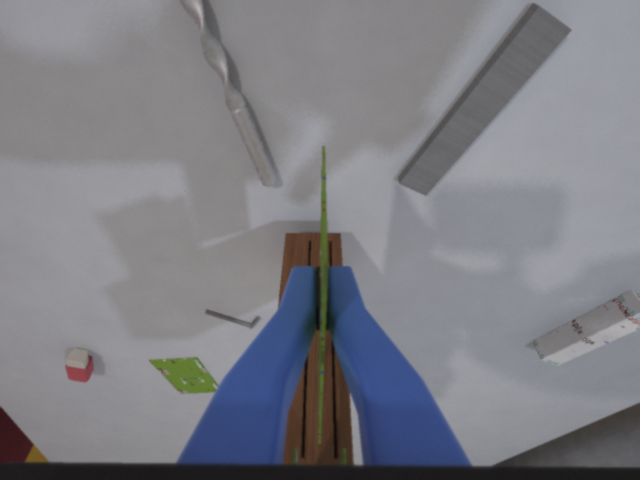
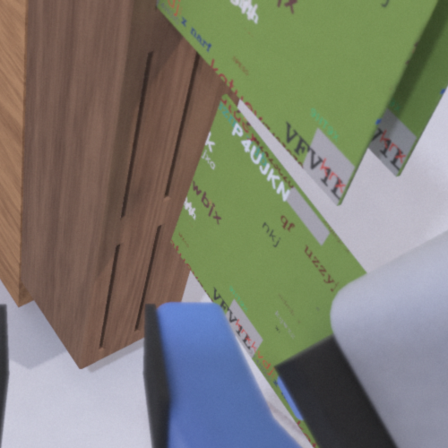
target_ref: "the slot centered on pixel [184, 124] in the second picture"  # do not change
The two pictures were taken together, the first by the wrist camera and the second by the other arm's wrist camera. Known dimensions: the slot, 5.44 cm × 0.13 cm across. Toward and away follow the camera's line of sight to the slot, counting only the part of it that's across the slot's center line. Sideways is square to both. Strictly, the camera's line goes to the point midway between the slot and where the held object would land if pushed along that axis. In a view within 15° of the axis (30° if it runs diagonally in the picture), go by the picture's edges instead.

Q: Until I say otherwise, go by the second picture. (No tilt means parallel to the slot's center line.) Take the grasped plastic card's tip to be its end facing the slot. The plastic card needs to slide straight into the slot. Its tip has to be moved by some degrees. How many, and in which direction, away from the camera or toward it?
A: 3 degrees, away from the camera.
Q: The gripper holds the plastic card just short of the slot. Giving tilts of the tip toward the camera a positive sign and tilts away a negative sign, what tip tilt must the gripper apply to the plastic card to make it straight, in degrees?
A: -3°
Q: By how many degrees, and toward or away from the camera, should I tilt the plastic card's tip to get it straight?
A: 3 degrees, away from the camera.
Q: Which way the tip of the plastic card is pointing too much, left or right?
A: It points too much to the right.
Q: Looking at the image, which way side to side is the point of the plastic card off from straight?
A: Right
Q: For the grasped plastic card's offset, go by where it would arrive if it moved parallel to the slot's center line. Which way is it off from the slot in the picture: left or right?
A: Left
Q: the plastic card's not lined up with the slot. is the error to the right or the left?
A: to the left
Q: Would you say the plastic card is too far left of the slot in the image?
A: Yes
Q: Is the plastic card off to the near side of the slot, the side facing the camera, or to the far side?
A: near
